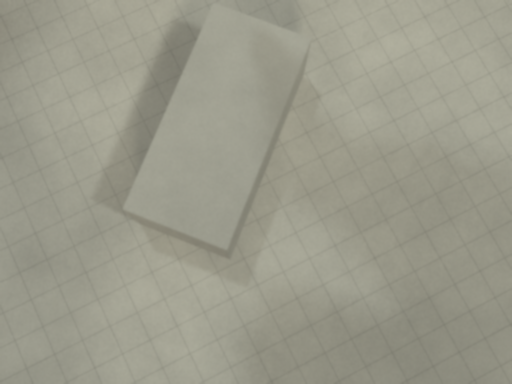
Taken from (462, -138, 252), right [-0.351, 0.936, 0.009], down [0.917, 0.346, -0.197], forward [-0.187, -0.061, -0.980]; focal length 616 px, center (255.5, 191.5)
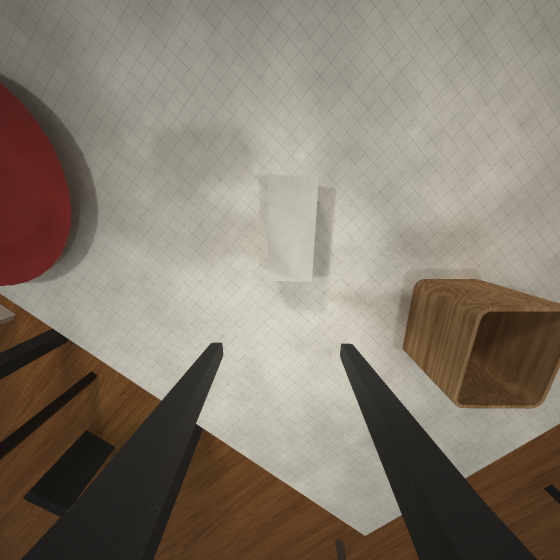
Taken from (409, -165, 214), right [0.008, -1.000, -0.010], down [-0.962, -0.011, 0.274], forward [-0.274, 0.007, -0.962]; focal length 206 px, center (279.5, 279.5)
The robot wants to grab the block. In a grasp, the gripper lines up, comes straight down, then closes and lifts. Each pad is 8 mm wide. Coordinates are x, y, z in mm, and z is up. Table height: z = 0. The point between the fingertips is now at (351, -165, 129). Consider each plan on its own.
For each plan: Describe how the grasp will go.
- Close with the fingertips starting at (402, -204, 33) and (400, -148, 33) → It's held firmly, and lifts cleanly.
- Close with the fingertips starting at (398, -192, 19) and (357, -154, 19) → A finger hits the block on the way in.
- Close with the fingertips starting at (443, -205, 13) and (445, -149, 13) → It's held firmly, and lifts cleanly.
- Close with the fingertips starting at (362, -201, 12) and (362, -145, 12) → It's held firmly, and lifts cleanly.
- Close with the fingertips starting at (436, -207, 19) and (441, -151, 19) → It's held firmly, and lifts cleanly.
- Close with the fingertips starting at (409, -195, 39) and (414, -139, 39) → The fingers miss it, and close on air.
